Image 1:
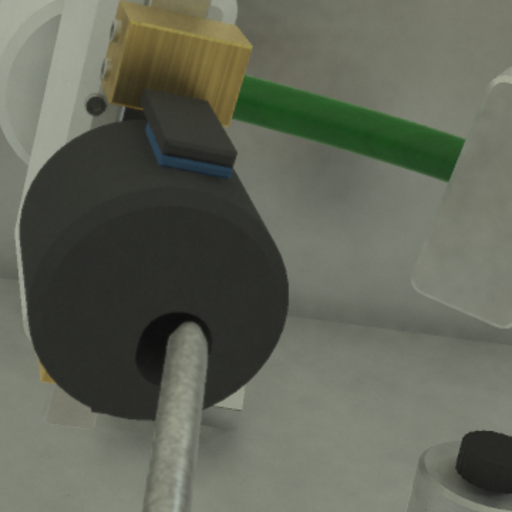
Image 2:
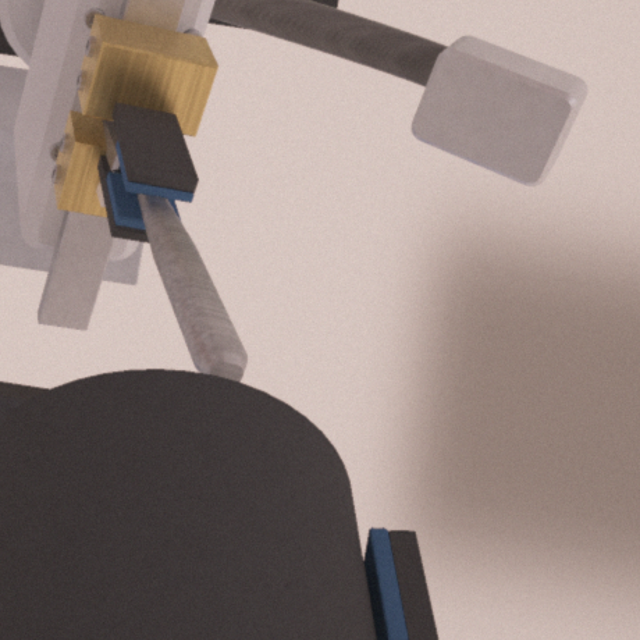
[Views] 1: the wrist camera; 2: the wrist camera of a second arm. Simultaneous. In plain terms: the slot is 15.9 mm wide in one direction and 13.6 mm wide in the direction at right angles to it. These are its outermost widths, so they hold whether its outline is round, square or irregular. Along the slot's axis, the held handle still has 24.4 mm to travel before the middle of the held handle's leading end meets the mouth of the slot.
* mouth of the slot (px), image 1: (173, 350)
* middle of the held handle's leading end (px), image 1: (190, 334)
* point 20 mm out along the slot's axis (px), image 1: (192, 409)
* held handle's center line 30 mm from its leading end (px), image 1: (173, 463)
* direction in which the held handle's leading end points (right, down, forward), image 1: [0.12, -0.58, 0.81]
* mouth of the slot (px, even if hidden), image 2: (105, 474)
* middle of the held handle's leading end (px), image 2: (226, 373)
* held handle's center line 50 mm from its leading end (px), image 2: (166, 232)
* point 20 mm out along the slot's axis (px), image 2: (112, 363)
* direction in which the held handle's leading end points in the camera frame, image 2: [0.15, 0.39, -0.91]
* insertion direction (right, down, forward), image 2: [-0.03, 0.58, -0.82]
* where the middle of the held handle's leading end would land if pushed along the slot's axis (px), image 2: (234, 507)
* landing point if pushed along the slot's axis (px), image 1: (166, 266)

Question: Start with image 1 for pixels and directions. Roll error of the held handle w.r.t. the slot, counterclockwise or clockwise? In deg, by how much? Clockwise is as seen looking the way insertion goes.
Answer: counterclockwise, 20°

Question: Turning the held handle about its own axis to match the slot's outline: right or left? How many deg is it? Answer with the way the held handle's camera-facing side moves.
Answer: right, 20°

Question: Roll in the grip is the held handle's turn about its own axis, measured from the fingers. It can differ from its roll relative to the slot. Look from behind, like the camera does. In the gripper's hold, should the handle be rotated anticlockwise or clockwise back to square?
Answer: It should be rotated clockwise by 5 degrees.

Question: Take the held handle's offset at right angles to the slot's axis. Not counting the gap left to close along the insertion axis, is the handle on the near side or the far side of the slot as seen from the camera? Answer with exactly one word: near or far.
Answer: near

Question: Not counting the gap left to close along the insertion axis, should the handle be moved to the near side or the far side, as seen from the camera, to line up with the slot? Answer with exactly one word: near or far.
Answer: far

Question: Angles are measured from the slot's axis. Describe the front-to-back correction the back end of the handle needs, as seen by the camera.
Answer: Leaning toward the camera

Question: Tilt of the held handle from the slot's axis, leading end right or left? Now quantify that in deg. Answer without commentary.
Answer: right, 15°

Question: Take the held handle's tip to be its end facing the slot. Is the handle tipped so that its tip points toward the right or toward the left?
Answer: Its tip points toward the right.
